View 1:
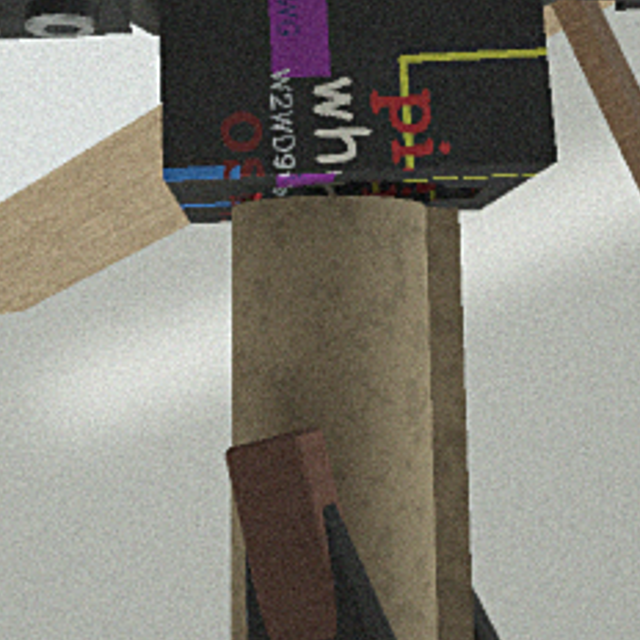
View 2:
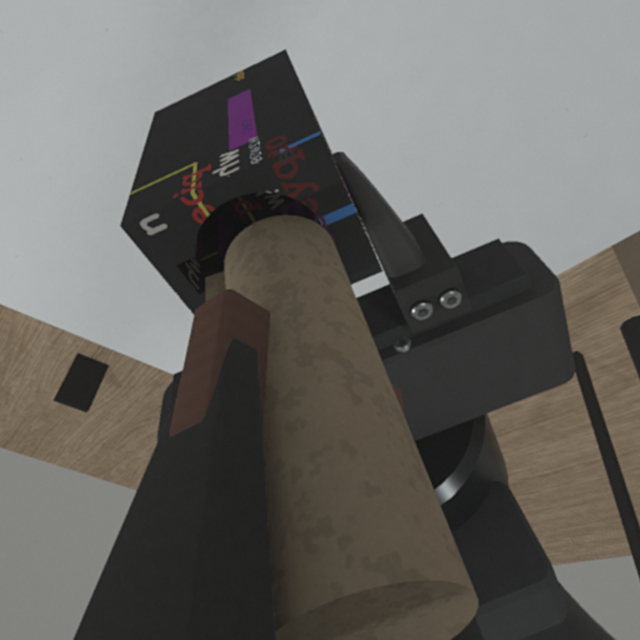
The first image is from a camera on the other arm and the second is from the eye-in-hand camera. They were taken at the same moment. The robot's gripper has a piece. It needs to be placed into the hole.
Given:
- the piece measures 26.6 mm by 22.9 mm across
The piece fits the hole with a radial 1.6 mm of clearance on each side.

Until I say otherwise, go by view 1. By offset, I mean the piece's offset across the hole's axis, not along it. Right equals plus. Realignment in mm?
2.0 mm
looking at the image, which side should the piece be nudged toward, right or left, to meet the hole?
right
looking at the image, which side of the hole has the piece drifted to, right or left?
left
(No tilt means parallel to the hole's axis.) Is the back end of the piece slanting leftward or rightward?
It slants leftward.
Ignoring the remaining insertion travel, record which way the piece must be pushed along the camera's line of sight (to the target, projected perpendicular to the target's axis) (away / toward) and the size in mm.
Away, 4.4 mm
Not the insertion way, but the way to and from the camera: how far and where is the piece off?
4.4 mm too close to the camera
